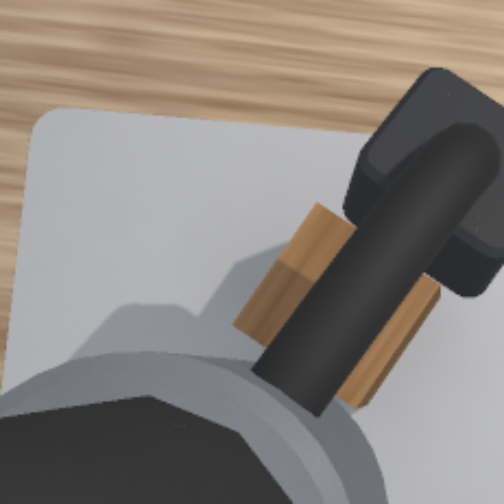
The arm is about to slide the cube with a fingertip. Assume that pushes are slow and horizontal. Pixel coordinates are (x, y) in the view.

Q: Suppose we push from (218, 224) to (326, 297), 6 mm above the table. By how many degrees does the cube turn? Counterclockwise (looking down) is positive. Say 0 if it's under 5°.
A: 0

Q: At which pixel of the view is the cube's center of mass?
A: (343, 309)

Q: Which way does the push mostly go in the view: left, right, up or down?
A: right
